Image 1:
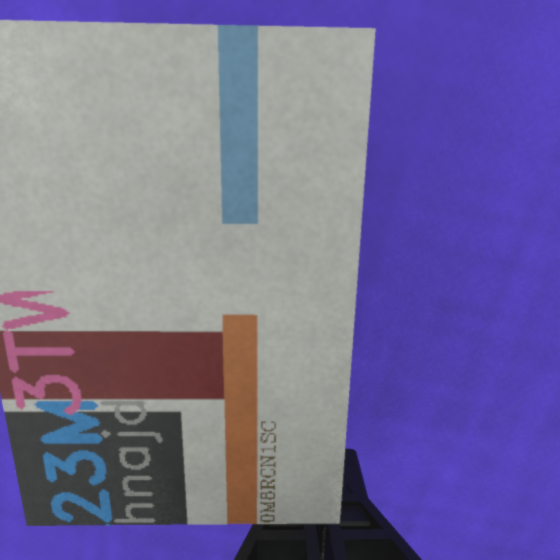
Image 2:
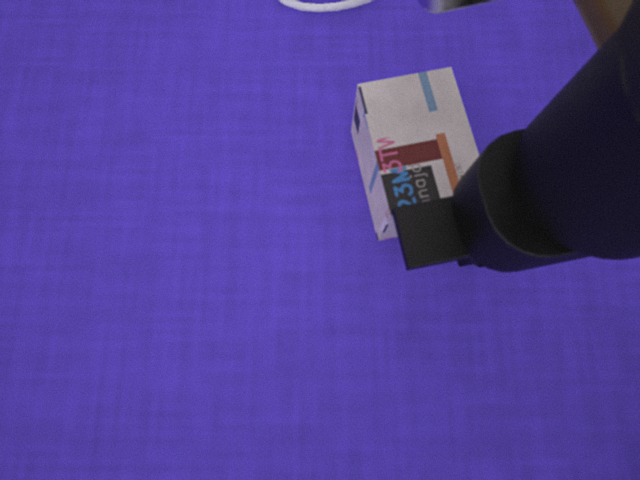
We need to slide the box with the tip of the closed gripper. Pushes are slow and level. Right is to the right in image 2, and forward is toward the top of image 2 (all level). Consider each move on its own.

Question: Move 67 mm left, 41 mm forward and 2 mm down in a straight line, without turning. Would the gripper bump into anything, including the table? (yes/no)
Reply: yes

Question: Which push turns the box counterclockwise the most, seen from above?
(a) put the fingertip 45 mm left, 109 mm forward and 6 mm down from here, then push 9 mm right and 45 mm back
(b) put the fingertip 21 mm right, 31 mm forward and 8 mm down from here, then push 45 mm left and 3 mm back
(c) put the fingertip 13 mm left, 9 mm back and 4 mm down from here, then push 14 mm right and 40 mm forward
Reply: (c)

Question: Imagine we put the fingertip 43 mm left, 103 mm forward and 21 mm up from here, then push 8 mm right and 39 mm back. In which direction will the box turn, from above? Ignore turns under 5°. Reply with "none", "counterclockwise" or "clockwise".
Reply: none

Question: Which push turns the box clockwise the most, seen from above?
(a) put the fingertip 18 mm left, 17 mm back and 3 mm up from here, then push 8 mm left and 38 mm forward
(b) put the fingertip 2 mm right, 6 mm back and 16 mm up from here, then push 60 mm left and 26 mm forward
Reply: (b)
